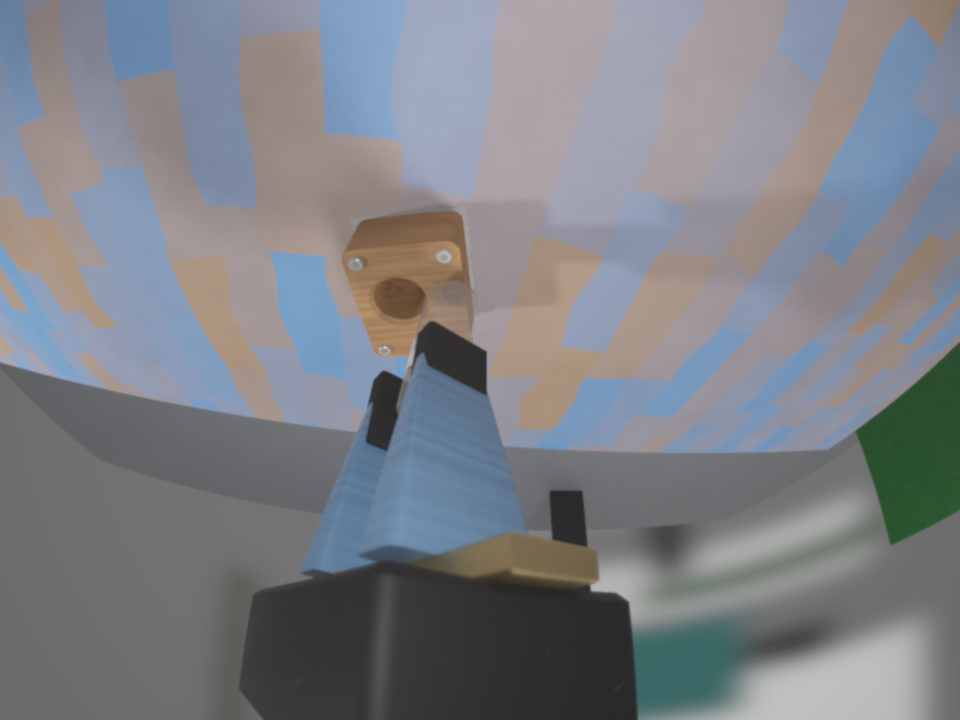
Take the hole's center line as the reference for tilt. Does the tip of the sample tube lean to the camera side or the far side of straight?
It leans to the camera side, by 7°.
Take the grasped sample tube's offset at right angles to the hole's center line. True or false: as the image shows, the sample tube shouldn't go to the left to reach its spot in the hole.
False
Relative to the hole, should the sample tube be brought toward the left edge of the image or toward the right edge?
It should be brought toward the left edge.
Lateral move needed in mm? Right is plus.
-19.1 mm
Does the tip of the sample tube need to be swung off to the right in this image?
No.
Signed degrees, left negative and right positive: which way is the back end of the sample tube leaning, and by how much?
-4°
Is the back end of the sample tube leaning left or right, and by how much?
Left, 4°
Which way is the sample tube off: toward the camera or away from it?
Toward the camera, 10.0 mm.
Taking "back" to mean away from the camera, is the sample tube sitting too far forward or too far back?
too far forward
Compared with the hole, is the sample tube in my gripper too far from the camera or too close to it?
It's too close to the camera.
